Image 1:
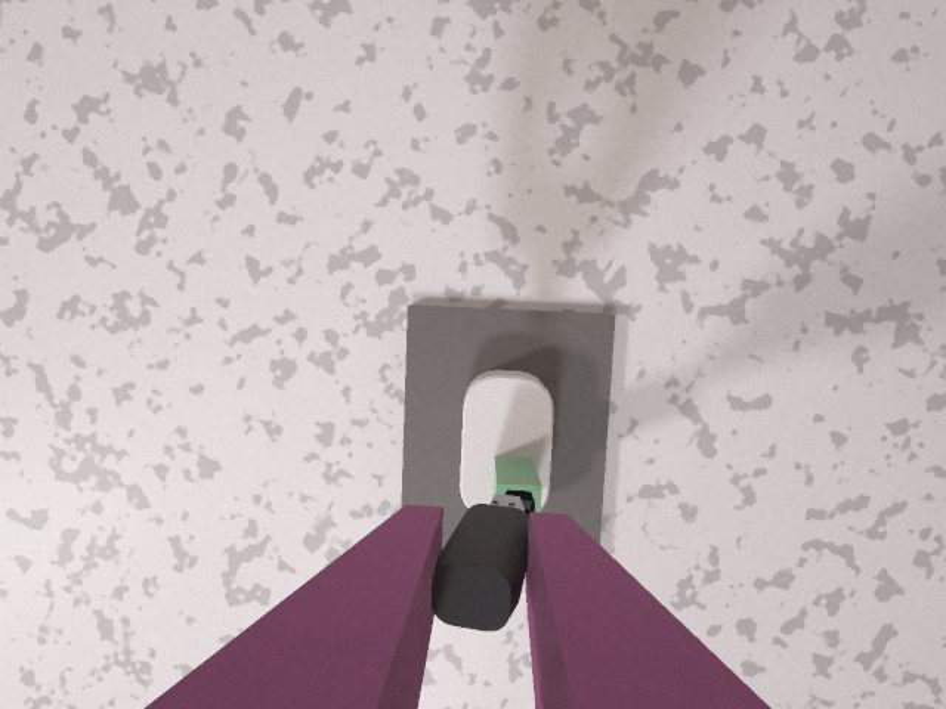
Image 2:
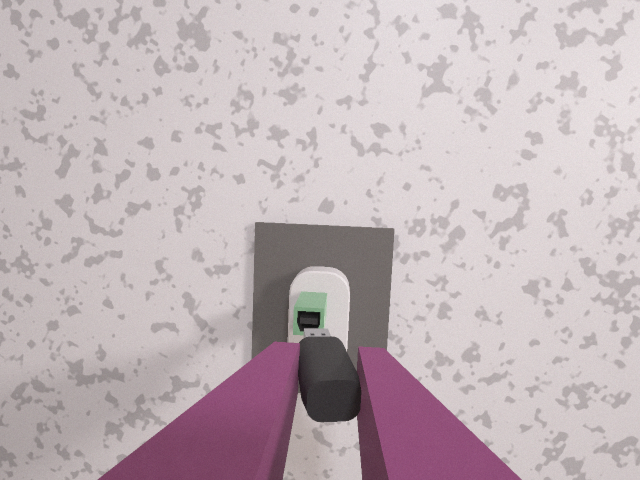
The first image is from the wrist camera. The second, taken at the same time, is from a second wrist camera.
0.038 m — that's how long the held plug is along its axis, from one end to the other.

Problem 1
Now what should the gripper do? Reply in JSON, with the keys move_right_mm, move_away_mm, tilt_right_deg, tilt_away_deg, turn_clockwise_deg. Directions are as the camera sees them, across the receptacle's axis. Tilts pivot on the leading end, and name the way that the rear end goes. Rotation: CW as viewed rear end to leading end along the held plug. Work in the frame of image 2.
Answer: {"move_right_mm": -3.7, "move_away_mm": -1.8, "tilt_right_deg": -11, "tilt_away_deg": 2, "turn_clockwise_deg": 0}

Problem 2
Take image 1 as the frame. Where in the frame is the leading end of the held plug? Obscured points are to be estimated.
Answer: [506, 510]

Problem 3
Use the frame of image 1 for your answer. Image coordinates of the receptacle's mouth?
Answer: [518, 505]

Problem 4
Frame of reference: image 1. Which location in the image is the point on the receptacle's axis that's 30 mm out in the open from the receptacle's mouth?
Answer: [528, 565]

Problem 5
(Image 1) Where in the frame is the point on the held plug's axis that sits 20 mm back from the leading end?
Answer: [490, 548]

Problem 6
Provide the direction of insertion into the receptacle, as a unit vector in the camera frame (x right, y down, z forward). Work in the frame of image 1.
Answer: [0.02, -0.09, 1.00]

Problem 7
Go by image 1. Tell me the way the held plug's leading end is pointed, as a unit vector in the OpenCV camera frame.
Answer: [0.21, -0.07, 0.97]

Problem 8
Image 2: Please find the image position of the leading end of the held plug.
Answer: [315, 338]

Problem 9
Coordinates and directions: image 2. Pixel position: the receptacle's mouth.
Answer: [308, 321]

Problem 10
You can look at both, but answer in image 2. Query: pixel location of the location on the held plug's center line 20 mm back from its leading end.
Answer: [323, 366]

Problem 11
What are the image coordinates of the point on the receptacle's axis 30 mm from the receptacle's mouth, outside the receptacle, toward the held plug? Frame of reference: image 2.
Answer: [298, 356]

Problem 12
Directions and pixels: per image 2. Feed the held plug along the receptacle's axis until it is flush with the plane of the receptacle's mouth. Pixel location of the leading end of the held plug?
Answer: [317, 328]

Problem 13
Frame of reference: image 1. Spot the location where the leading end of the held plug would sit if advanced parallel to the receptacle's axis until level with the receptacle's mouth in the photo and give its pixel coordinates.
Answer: [505, 495]

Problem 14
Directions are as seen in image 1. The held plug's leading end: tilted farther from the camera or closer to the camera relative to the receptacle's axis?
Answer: Farther

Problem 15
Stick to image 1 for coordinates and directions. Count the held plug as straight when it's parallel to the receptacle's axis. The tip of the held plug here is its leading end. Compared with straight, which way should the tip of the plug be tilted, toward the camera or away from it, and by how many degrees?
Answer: Toward the camera, 3°
